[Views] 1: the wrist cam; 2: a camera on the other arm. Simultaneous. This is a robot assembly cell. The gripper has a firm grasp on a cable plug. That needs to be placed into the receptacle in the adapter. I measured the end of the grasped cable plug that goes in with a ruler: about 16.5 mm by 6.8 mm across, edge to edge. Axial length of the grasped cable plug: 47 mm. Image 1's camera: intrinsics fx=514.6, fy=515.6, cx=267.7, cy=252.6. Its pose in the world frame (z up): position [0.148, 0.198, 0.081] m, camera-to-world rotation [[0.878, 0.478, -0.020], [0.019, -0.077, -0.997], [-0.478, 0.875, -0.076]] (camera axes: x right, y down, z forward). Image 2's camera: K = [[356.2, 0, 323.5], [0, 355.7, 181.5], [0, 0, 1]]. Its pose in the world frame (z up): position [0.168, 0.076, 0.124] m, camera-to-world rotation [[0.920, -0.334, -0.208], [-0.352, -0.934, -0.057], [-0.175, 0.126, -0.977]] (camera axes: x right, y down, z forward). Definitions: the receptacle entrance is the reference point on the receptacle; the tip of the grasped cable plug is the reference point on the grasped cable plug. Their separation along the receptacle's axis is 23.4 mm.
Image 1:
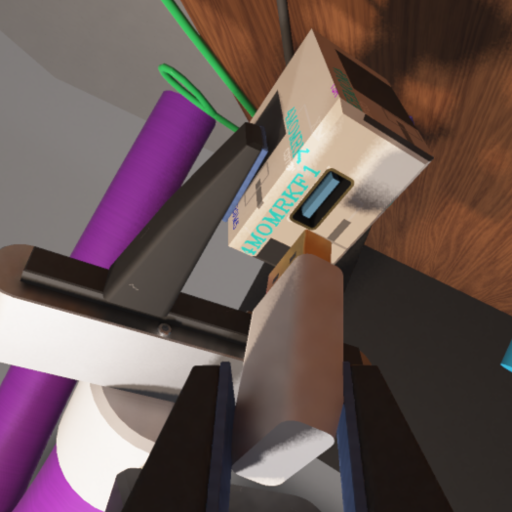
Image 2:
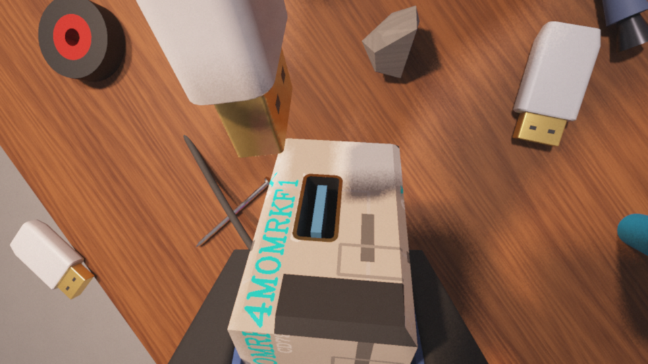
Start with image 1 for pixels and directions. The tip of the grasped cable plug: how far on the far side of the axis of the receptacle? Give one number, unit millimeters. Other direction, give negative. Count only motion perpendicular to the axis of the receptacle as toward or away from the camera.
-2

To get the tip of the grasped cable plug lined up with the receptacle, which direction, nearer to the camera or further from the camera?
further

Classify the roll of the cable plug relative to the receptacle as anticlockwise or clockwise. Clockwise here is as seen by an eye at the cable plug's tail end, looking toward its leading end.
anticlockwise

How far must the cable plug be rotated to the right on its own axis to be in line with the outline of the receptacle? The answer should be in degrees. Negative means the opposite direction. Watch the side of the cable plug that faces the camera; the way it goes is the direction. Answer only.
+3.8

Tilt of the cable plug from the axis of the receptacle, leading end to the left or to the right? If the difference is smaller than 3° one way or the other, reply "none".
right

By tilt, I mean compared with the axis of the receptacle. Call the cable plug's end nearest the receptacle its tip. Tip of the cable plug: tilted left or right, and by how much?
Right by 9.5°

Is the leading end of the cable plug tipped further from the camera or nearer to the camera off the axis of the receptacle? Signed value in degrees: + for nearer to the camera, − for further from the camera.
-2.9

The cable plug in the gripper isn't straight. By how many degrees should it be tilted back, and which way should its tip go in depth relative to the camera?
2.9°, tip toward the camera

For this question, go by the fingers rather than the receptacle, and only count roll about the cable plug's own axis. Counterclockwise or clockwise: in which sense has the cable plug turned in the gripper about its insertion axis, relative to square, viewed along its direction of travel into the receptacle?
Clockwise

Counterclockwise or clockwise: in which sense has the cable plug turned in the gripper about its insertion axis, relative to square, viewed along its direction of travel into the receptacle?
Clockwise
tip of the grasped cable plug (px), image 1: x=299, y=259
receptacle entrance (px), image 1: x=321, y=200
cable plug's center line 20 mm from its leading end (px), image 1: x=292, y=326
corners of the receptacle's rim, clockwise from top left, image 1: x=329, y=169, x=352, y=182, x=313, y=228, x=290, y=217
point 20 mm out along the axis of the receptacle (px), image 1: x=333, y=250
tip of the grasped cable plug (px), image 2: x=268, y=120
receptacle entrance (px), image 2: x=319, y=204
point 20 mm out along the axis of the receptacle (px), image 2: x=317, y=125
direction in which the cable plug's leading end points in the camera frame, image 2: [0.16, 0.66, 0.74]
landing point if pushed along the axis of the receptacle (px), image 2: x=281, y=216
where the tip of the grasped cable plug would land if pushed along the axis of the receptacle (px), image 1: x=289, y=199

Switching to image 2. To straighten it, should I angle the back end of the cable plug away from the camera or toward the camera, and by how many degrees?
Away from the camera, 3.0 degrees

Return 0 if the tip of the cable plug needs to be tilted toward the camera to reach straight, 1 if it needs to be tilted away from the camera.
0
